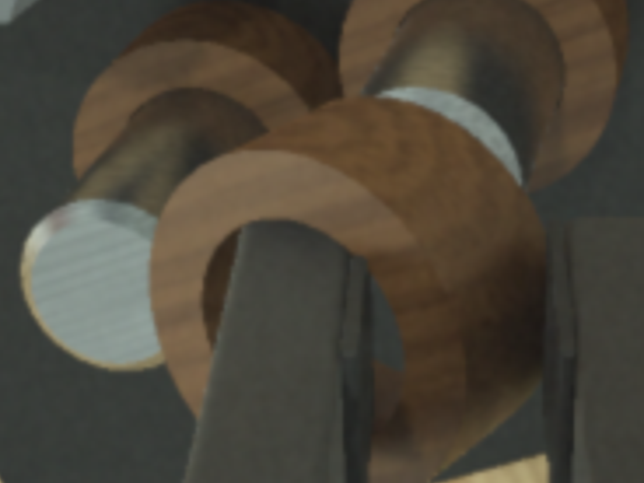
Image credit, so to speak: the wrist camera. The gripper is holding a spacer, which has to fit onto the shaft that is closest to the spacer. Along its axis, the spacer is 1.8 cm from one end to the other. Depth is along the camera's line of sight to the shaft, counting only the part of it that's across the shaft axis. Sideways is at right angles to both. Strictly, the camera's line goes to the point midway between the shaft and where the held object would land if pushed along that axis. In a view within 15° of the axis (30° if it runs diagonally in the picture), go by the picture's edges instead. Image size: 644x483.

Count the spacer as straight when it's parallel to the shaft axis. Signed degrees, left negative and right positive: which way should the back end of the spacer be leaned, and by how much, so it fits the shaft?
+20.2°
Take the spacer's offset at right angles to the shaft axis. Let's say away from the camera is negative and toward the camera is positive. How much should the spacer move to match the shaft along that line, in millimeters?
-3.4 mm
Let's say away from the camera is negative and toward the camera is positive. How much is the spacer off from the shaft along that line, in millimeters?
+3.4 mm
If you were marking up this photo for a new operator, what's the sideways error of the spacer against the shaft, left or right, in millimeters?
Right, 2.1 mm
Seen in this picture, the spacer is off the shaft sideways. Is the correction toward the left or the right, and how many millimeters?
Toward the left, 2.1 mm
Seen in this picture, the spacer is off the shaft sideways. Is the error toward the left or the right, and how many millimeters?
Toward the right, 2.1 mm
